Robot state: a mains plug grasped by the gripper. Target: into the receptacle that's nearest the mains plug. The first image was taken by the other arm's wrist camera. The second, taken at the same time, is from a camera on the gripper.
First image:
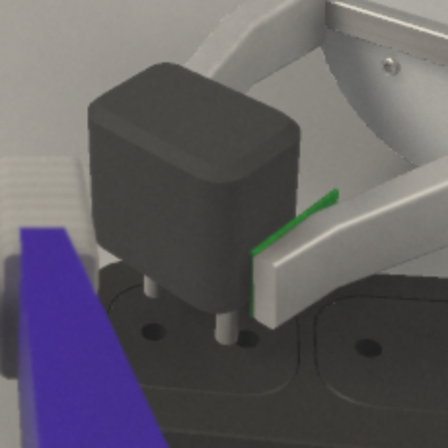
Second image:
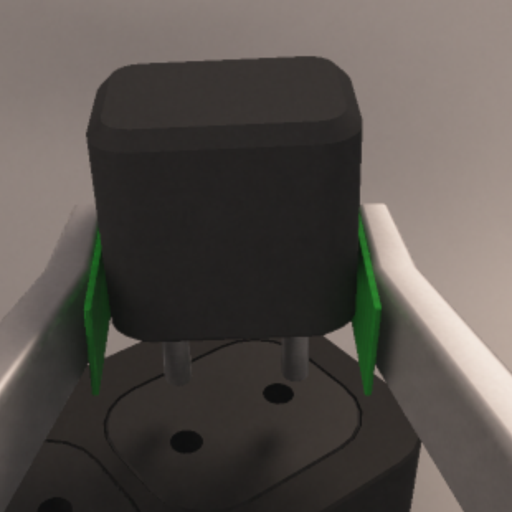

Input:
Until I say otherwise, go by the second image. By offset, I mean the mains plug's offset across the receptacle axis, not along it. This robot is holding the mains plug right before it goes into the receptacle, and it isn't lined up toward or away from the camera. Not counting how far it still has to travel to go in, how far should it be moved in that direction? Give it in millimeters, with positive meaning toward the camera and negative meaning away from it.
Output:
+2 mm
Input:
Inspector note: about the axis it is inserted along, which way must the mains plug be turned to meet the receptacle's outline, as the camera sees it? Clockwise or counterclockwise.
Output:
counterclockwise
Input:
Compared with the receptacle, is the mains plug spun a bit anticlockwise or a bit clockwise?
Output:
clockwise
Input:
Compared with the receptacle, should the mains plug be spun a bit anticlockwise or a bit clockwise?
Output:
anticlockwise
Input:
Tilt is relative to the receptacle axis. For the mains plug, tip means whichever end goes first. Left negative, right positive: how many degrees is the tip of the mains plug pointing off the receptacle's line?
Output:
3°
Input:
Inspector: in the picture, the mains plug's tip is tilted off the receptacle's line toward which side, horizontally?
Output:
Right
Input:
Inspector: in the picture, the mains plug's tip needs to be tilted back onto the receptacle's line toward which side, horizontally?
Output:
Left
